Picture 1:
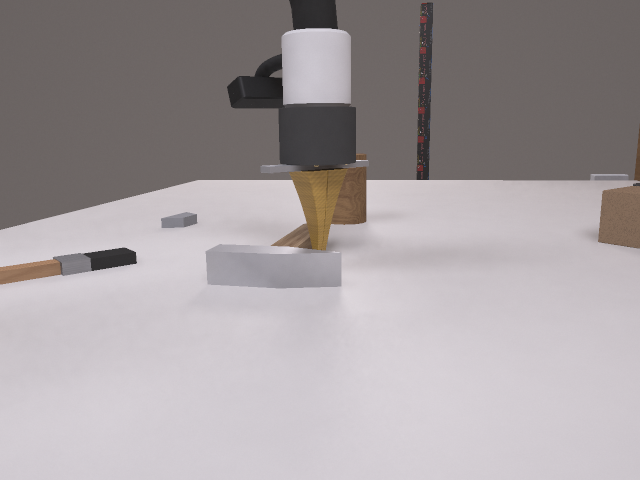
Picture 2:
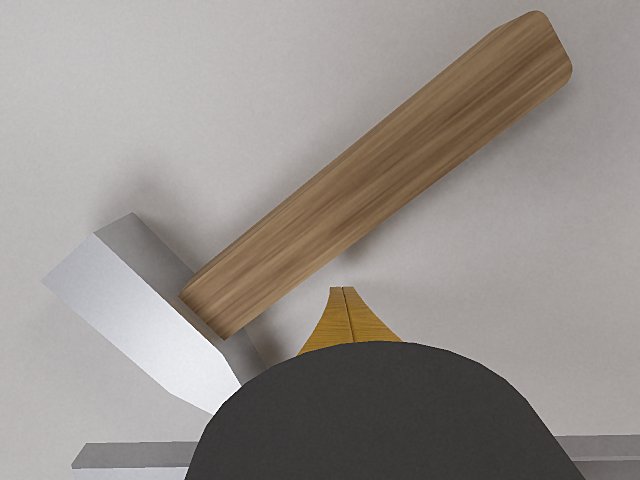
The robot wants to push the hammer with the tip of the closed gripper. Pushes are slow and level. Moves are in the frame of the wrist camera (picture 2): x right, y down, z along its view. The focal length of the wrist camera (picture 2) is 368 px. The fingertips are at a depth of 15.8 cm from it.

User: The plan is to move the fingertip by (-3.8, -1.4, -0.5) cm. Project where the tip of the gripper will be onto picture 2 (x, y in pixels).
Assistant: (250, 261)

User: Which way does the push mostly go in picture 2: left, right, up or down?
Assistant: left

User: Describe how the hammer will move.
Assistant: It slides, and turns counterclockwise by about 25° (seen from above).

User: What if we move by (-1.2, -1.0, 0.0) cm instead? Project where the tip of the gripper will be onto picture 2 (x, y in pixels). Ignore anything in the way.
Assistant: (314, 268)

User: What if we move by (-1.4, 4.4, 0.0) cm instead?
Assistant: (309, 394)

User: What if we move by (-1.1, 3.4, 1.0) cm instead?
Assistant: (316, 364)

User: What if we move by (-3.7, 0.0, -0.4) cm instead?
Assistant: (254, 294)

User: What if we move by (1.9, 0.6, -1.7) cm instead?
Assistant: (393, 314)
